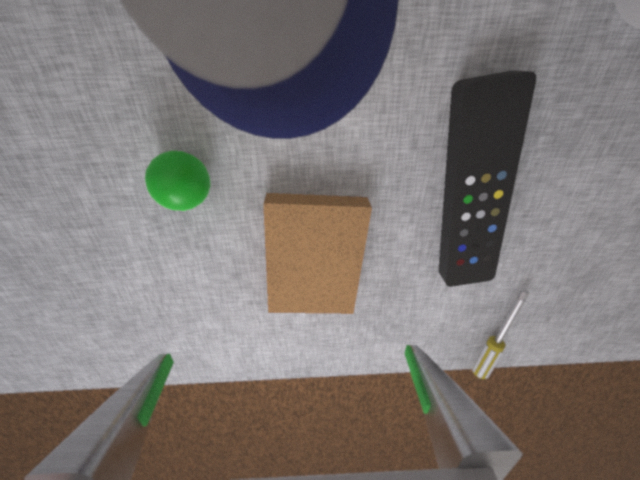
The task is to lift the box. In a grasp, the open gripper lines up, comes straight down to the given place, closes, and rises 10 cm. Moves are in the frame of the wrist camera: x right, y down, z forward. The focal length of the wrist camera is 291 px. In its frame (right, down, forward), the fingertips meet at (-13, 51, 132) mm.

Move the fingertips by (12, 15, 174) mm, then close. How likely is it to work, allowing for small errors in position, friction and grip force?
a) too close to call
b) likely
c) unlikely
a

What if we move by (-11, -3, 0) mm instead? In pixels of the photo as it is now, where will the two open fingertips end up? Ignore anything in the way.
(148, 350) and (381, 342)

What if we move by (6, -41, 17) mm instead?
(201, 263) and (407, 257)

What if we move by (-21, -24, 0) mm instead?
(126, 302) and (359, 295)

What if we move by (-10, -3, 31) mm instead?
(182, 328) and (371, 322)

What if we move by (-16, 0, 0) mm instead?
(137, 357) and (370, 348)

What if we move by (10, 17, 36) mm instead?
(222, 361) and (404, 354)

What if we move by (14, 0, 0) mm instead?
(204, 357) and (435, 349)
